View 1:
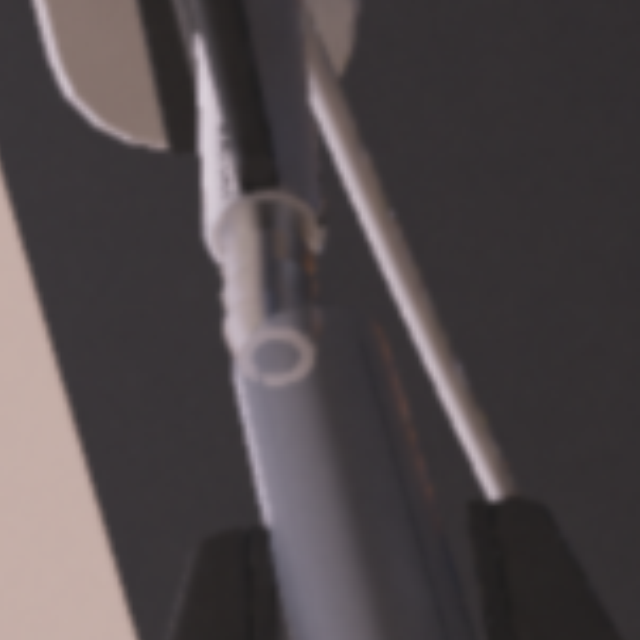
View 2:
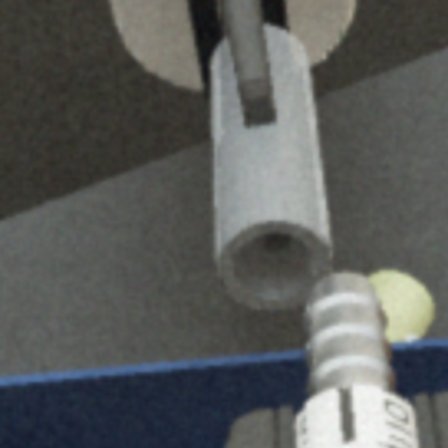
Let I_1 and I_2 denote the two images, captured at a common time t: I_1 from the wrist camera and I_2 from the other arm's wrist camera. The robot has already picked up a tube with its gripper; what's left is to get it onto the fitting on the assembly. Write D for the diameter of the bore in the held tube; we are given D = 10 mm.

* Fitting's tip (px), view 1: (276, 357)
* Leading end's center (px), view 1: (311, 363)
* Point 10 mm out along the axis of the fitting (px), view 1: (281, 430)
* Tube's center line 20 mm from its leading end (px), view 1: (352, 520)
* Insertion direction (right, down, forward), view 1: [-0.08, -0.74, 0.67]
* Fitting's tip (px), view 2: (343, 296)
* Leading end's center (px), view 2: (274, 266)
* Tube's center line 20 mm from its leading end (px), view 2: (268, 173)
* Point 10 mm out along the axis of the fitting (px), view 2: (337, 236)
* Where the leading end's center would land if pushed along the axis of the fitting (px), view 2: (277, 326)
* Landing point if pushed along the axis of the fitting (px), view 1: (304, 290)
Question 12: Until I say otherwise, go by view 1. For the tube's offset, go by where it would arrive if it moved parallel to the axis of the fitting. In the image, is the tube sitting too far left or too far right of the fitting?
Right
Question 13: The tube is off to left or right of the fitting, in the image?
Right
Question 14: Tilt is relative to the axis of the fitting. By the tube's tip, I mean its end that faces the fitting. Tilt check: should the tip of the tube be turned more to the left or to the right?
right
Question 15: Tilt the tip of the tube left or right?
Right
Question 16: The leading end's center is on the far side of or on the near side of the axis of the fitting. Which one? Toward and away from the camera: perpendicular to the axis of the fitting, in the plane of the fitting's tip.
Near side
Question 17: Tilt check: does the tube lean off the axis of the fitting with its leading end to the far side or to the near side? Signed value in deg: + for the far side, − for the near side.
2
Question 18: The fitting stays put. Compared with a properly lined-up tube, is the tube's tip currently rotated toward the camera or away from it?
The tip is rotated 2° away from the camera.
